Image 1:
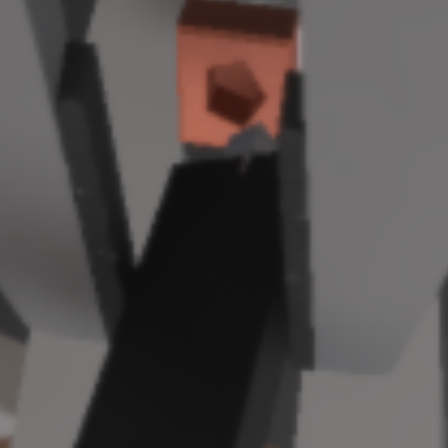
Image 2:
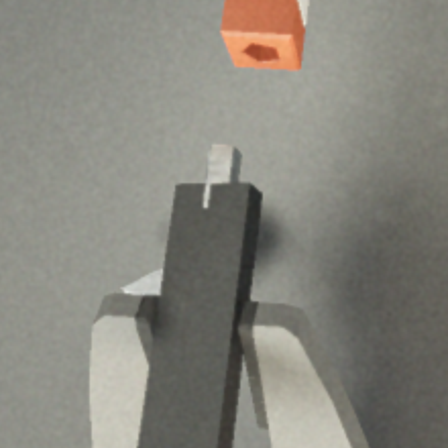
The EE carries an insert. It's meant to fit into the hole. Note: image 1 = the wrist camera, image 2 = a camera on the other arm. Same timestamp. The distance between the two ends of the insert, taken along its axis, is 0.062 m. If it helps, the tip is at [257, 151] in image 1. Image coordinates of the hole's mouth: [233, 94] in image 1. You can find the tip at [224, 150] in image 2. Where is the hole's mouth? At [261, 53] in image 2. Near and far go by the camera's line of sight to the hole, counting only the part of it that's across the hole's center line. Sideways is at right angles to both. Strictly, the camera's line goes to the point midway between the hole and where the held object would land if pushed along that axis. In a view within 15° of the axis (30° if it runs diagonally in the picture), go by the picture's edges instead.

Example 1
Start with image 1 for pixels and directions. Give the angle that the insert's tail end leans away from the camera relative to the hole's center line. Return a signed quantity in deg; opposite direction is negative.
0

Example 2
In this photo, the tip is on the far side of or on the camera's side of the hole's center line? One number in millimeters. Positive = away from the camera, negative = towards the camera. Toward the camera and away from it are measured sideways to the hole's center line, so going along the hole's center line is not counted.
-2.5

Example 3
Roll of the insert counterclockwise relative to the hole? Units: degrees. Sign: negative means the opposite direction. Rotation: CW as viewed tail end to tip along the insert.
14

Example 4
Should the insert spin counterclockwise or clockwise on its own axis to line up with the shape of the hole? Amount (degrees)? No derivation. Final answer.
Clockwise, 14 degrees
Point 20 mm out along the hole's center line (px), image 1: [191, 221]
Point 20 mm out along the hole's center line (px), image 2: [242, 210]
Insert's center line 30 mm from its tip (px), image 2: [191, 403]
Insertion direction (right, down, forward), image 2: [0.07, -0.96, 0.25]
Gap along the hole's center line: 12.1 mm
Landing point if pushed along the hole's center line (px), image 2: [237, 58]
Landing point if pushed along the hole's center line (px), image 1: [278, 77]
